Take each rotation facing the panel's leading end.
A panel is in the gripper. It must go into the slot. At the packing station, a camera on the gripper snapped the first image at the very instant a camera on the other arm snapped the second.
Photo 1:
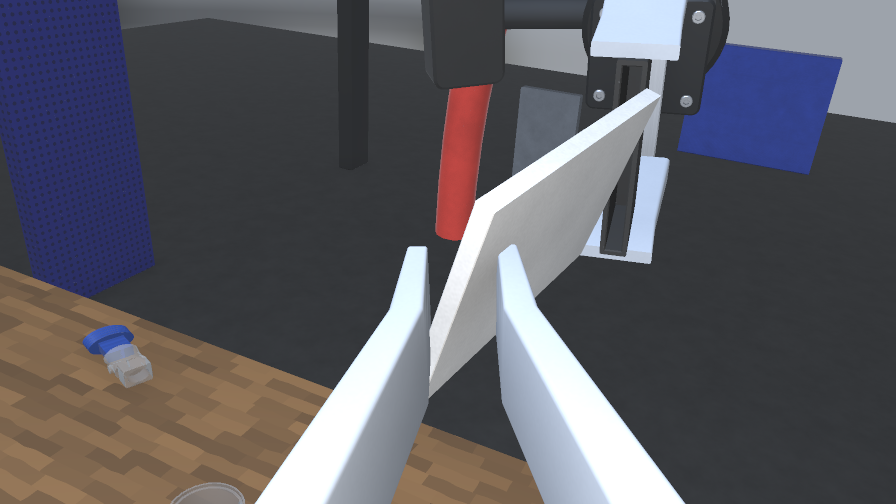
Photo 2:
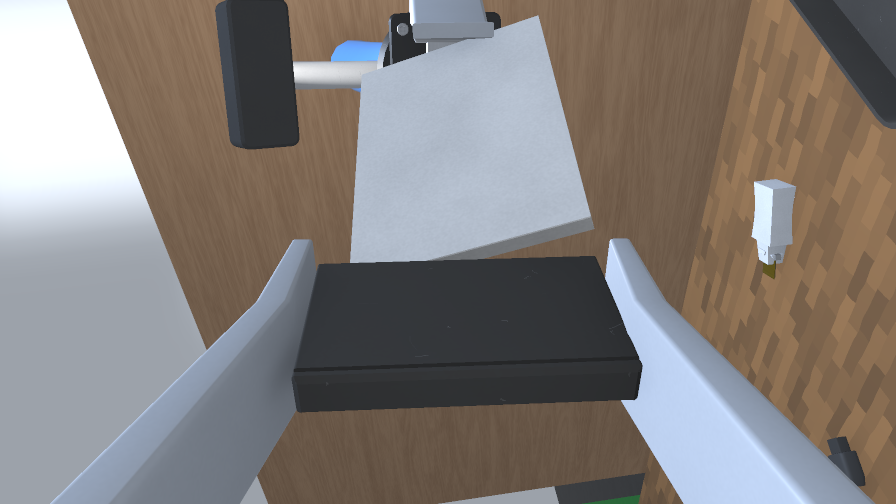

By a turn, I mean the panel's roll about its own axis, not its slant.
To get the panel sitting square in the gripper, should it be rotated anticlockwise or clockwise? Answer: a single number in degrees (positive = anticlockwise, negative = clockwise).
-20
